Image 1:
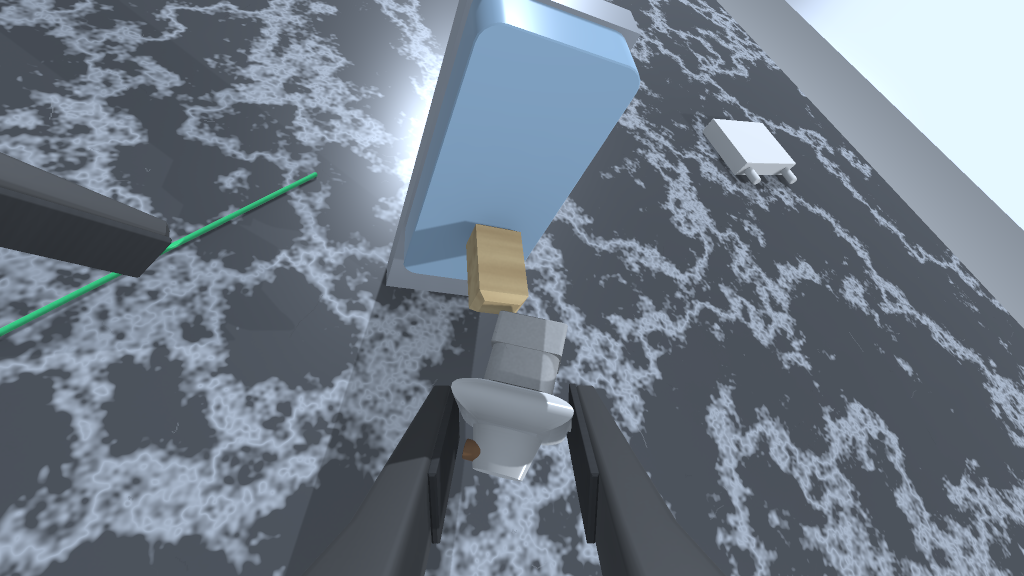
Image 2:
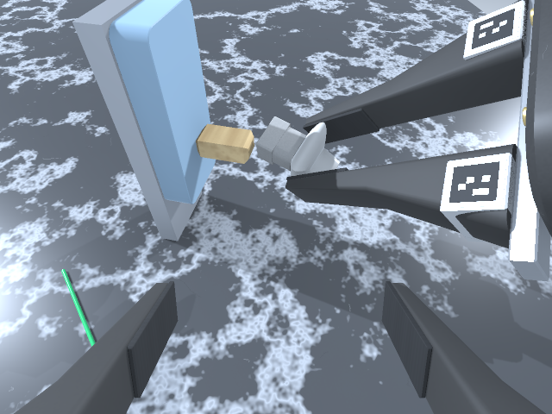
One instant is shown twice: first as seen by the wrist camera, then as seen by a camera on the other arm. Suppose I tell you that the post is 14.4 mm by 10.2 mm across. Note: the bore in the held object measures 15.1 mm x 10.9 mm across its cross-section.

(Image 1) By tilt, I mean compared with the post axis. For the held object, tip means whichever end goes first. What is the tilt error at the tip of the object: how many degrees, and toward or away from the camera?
1.9° toward the camera

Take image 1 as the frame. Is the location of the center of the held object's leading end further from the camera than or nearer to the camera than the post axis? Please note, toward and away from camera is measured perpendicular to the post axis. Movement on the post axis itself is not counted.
further

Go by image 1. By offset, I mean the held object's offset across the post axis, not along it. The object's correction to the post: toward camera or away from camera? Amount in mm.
Toward camera, 3.8 mm.

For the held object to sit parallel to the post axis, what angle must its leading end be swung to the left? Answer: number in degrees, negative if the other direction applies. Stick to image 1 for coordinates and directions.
18.9

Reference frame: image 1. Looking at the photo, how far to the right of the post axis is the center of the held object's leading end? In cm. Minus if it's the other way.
0.89

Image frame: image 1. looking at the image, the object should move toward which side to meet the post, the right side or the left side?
the left side

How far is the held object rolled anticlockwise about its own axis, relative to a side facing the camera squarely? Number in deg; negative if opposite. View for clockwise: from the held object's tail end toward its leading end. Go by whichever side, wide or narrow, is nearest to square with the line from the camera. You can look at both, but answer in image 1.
4.5

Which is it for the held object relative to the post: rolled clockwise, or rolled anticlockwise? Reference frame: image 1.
anticlockwise

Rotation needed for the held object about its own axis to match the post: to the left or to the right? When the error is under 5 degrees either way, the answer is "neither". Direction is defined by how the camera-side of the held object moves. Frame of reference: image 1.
right
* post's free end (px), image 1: (498, 308)
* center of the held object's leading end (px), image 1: (533, 327)
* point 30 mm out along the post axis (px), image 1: (507, 413)
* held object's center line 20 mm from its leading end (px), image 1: (516, 396)
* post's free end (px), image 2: (251, 147)
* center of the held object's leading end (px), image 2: (266, 137)
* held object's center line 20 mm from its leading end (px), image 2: (299, 154)
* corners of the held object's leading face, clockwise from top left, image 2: (274, 115), (275, 130), (257, 157), (255, 143)
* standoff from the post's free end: 0.52 cm
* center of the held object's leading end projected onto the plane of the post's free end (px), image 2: (256, 135)
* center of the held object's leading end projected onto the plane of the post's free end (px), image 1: (531, 311)
